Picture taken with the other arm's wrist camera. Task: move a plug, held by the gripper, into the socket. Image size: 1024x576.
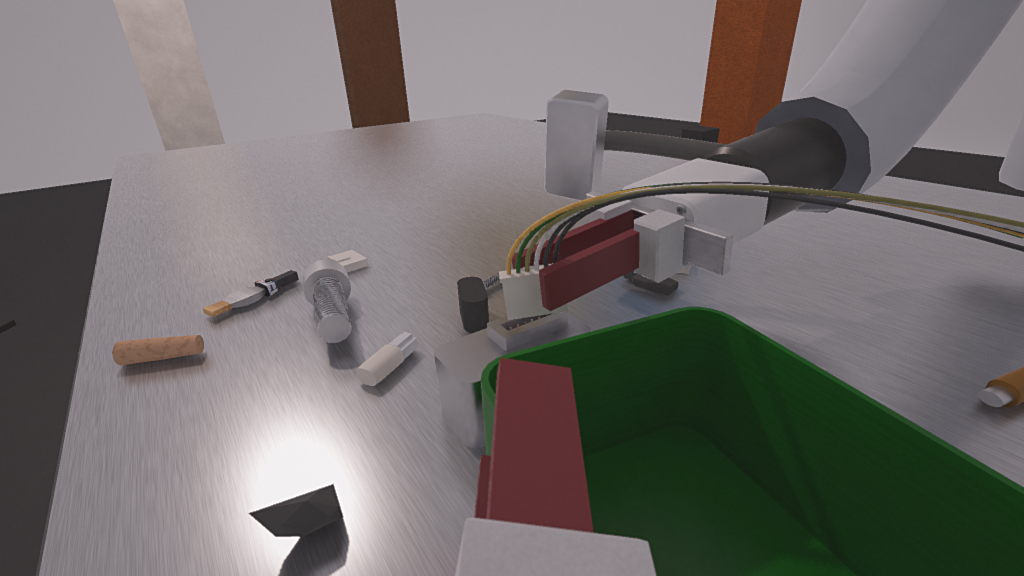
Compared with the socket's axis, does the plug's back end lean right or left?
left
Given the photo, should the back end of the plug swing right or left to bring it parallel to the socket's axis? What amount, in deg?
right, 5°
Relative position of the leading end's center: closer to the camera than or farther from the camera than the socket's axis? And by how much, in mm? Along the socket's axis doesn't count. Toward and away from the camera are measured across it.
closer, 6.0 mm
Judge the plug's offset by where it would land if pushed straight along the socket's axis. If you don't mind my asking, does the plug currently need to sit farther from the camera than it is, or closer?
farther
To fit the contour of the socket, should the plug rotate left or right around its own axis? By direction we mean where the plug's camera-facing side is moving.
right
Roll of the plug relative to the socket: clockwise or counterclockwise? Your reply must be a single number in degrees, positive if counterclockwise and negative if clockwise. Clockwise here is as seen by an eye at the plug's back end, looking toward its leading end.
-30
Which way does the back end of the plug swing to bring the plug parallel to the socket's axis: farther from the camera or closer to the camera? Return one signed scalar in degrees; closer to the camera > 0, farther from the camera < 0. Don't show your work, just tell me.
-4
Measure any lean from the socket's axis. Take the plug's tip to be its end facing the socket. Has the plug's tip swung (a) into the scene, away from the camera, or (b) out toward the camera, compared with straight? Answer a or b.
a
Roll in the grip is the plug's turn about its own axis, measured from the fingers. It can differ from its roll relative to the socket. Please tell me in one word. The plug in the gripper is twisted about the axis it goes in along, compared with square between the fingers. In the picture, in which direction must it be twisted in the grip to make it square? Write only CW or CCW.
CCW
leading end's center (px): [537, 312]
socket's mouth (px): [528, 318]
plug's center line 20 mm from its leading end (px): [532, 275]
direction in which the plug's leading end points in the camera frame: [0.13, 0.86, 0.50]
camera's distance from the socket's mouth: 23.8 cm
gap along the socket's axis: 6.8 mm
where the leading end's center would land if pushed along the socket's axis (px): [537, 324]
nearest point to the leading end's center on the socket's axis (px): [528, 306]
